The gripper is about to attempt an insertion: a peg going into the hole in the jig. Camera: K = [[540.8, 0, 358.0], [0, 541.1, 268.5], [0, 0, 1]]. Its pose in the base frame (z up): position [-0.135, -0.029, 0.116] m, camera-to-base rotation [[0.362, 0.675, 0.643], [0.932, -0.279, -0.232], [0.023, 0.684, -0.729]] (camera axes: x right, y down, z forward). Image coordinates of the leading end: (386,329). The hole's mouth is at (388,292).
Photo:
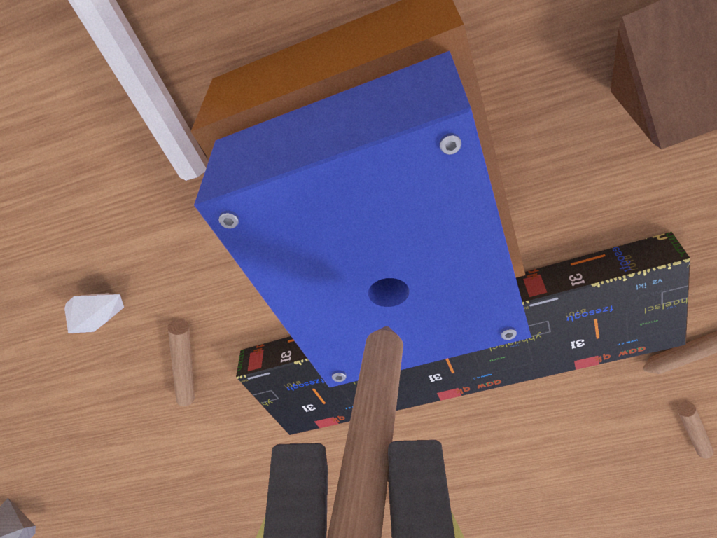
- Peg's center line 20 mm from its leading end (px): (376,395)
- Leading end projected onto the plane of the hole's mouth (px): (383,292)
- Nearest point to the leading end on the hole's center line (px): (391,329)

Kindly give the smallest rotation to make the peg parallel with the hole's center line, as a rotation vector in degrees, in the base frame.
[-6, 11, 0]

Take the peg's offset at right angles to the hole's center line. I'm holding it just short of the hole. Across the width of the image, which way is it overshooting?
To the left.

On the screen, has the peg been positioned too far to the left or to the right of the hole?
It has been positioned too far to the left.

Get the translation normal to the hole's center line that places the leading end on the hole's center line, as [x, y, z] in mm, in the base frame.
[0.6, 1.0, 0.0]

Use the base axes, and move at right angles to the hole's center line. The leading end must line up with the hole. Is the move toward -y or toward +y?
+y

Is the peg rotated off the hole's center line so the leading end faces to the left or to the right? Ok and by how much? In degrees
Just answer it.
9 degrees right

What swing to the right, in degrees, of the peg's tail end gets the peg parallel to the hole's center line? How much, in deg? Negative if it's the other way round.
+9

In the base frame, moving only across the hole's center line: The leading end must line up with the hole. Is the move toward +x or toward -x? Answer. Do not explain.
+x

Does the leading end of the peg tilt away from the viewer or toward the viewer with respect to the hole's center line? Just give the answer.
Away
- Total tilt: 12 degrees
